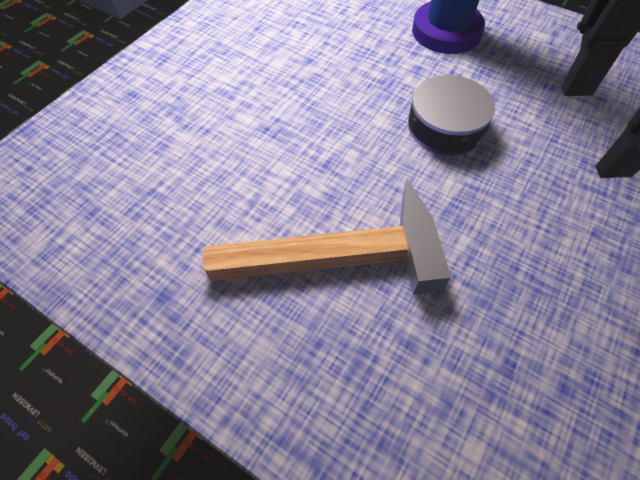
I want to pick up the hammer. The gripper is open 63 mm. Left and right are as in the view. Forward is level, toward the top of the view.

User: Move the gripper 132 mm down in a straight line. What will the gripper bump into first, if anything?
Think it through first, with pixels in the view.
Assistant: Path of the gripper's tip: (593, 128) to (517, 232)
Height above the table: 144 mm to 12 mm
Nothing is in the way.
Answer: Nothing
